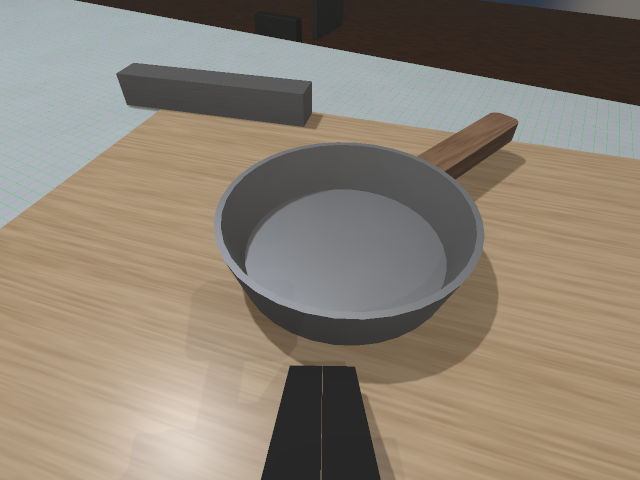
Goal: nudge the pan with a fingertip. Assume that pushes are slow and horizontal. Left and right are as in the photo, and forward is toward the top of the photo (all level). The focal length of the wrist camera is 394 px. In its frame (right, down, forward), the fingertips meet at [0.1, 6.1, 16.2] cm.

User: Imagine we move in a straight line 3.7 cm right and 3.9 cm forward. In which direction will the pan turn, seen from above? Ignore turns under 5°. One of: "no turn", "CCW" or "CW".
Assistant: CCW

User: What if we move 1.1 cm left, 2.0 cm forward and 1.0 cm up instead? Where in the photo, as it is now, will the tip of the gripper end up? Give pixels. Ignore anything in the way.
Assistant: [297, 332]

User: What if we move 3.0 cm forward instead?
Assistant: [321, 325]

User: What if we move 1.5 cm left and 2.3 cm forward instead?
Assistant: [289, 337]
